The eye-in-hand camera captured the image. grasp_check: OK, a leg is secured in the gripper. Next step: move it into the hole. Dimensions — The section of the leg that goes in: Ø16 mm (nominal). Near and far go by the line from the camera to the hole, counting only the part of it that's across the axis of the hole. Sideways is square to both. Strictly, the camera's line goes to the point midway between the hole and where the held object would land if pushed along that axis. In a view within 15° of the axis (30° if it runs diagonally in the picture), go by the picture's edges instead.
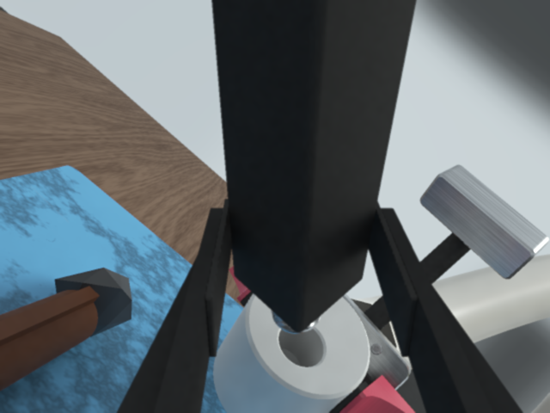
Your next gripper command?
Tilt the leg's back end 17.2° to the right and 13.6° away from the viewer, pivoting on its tip. Shift the leg 8 mm to the right and 8 mm away from the viewer. Then guide it straight in.
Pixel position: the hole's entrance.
(302, 342)
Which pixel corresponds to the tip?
(296, 312)
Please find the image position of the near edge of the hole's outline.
(289, 359)
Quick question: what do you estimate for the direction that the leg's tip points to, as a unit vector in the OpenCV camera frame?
[0.00, 0.70, 0.72]
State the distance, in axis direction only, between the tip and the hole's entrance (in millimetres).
19 mm
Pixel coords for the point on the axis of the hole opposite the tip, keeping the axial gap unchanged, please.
(326, 314)
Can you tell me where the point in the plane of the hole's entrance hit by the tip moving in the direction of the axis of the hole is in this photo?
(273, 342)
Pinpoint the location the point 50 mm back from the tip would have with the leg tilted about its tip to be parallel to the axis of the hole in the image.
(377, 205)
